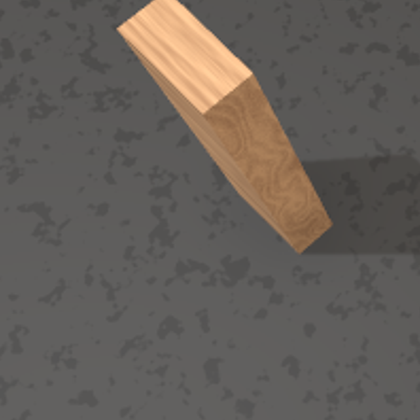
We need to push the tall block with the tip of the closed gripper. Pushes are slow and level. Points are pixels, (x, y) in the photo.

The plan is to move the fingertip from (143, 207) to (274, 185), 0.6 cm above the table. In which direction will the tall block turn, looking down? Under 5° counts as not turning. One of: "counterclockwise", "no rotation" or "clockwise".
clockwise
